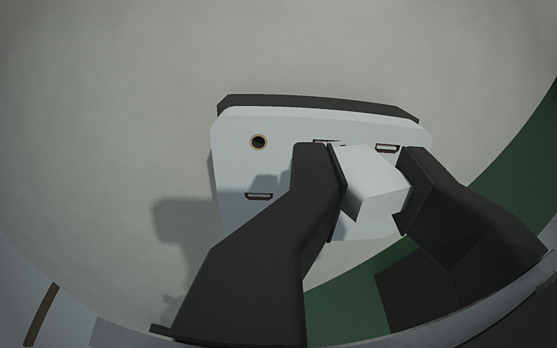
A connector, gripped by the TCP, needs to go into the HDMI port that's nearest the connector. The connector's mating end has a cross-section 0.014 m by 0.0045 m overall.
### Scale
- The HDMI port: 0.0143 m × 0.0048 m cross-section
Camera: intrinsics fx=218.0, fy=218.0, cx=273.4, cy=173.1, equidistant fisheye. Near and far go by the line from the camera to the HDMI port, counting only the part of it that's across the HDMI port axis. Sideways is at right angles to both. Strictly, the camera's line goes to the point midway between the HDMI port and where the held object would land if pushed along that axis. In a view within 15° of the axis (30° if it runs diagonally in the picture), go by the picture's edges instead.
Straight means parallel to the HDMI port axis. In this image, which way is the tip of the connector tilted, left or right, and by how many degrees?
Left, 11 degrees
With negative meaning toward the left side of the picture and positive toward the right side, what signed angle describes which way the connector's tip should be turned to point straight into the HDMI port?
+11°
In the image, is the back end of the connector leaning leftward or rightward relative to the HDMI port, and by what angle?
Rightward, 11°
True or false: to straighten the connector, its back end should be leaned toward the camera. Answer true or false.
true
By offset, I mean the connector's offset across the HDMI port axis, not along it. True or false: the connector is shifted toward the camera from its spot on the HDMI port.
True
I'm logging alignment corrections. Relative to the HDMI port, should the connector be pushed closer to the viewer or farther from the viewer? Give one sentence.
It should be pushed farther from the viewer.
